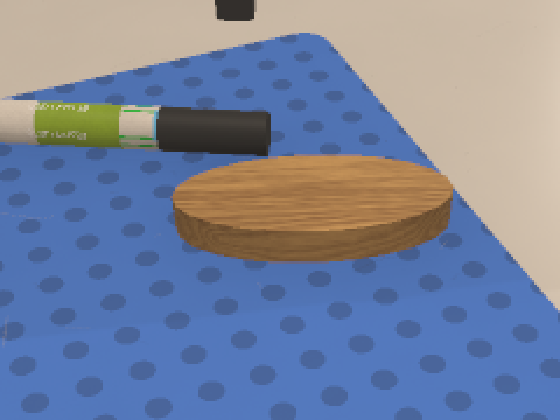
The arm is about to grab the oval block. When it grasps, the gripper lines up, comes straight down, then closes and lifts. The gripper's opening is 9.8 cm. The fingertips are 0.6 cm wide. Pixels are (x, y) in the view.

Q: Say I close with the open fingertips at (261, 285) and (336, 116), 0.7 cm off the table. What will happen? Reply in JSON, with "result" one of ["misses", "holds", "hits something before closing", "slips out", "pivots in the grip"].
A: {"result": "holds"}
